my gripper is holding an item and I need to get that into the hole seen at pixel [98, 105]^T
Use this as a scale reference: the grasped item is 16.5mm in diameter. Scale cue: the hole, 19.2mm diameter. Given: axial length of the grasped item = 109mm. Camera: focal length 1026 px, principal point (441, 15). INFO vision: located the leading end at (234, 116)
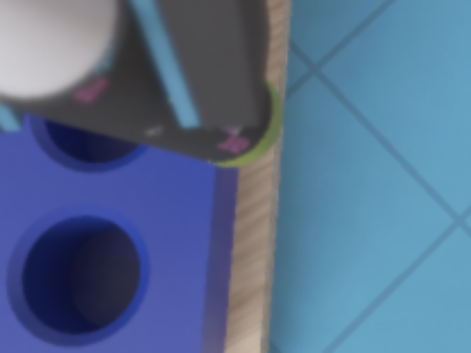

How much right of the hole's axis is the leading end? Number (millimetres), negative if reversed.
+24
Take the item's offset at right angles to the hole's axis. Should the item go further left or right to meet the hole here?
left
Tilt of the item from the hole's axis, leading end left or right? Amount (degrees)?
Right, 5 degrees
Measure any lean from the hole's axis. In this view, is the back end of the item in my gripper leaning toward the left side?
Yes
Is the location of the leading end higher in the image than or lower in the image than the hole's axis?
Lower
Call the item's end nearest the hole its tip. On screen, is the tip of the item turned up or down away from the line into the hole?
up
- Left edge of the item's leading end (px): (191, 116)
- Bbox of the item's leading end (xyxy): [191, 74, 278, 160]
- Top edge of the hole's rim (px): (102, 51)
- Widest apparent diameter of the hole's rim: 117 px
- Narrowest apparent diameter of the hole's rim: 108 px
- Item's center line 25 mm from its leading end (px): (198, 98)
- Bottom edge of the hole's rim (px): (93, 162)
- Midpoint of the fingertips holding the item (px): (114, 79)
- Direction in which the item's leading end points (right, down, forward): [0.01, 0.20, 0.98]
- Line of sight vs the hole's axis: 17 degrees
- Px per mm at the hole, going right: 6.0
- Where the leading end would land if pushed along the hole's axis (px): (239, 123)
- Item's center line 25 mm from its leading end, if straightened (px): (214, 87)
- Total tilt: 6 degrees
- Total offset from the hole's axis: 24 mm
